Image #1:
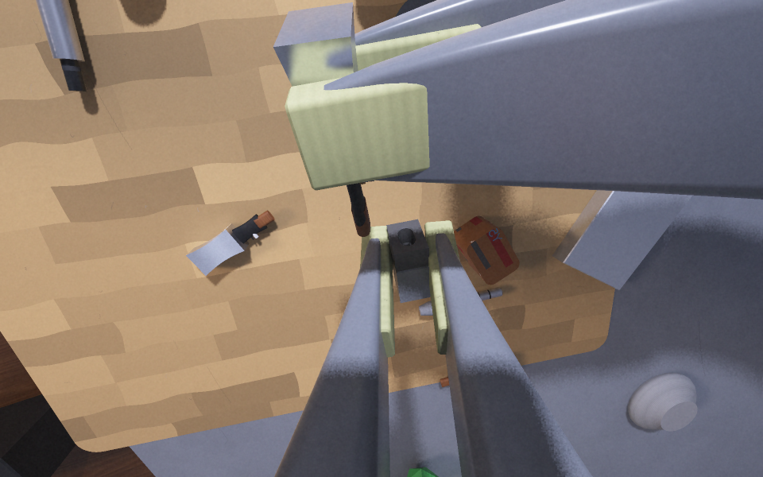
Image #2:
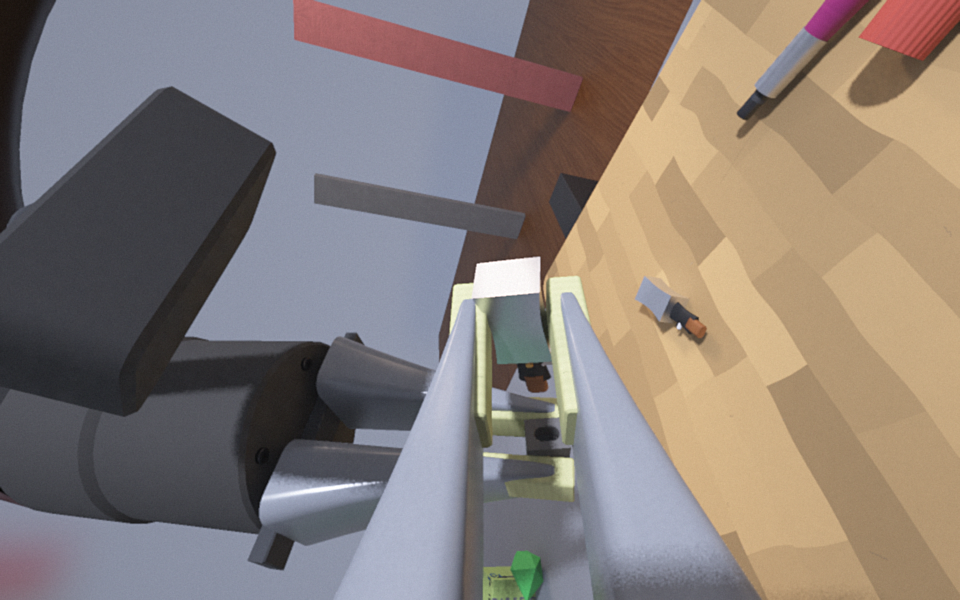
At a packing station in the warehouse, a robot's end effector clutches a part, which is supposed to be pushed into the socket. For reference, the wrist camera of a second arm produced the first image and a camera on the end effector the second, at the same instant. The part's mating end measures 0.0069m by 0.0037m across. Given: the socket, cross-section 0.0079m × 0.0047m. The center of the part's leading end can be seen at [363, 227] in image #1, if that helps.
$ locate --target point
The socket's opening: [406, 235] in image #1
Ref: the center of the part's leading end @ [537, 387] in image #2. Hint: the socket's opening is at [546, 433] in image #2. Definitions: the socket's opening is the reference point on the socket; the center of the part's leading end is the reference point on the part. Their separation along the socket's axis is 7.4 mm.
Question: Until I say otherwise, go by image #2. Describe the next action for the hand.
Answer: Tilt the part's back end 8° right, pivoting on its tip. Roll it 8° counterclockwise, as seen from its back end. Shift the part 3.1 mm right and 11.7 mm towards the camera. Then push it straight in.
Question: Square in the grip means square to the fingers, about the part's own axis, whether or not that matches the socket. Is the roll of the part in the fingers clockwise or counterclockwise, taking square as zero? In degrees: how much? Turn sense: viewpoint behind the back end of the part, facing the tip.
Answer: 6° clockwise
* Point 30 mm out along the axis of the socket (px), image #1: [398, 143]
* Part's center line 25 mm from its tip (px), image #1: [346, 154]
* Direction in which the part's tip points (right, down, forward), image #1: [0.11, 0.62, 0.77]
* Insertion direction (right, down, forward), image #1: [0.12, 0.73, 0.67]
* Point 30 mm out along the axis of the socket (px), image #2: [548, 383]
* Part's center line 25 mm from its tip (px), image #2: [524, 342]
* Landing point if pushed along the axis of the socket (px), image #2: [537, 399]
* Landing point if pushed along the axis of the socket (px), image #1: [367, 246]
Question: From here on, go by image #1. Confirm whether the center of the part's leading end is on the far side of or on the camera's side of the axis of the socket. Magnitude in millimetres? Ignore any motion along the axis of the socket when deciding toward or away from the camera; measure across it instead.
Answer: 2.1 mm to the camera's side
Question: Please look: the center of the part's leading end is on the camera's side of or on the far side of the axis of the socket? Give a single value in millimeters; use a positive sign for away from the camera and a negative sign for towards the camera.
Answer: -2.1
